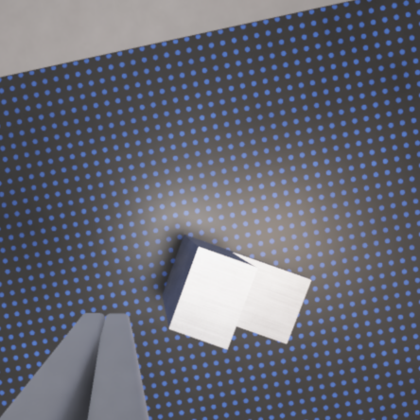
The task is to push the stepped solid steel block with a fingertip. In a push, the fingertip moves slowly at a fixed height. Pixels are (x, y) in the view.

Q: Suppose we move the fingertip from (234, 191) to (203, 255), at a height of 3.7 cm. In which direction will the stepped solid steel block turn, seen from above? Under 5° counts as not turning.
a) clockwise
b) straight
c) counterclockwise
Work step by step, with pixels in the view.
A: In the view, it goes mostly down.
The center of mass is at (216, 286). Projected to the push's height, it's at (219, 291).
The push's line passes left of the center of mass.
Pushing down, left of the center of mass, turns it counterclockwise.
Answer: c
